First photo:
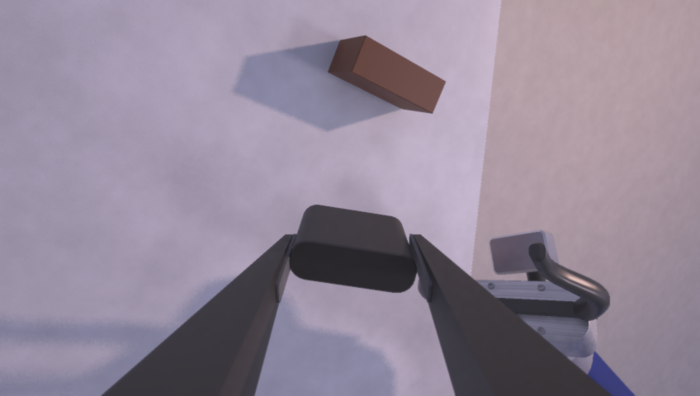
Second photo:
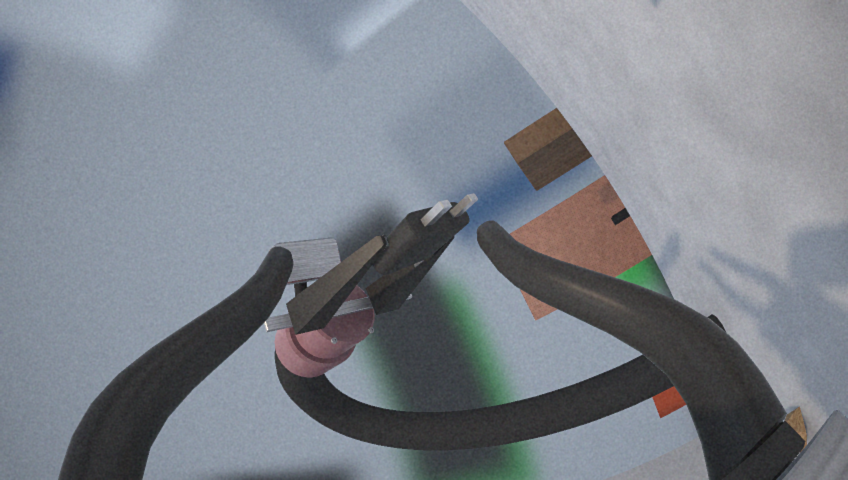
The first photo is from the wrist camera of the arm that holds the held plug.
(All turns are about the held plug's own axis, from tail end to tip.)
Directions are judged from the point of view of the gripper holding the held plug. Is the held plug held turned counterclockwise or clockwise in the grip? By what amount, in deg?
Clockwise, 9°
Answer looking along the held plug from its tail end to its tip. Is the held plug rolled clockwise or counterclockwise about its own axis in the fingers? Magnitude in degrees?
Clockwise, 9°
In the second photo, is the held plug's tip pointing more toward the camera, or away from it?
Toward
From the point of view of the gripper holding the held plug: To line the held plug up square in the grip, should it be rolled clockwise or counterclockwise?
Counterclockwise
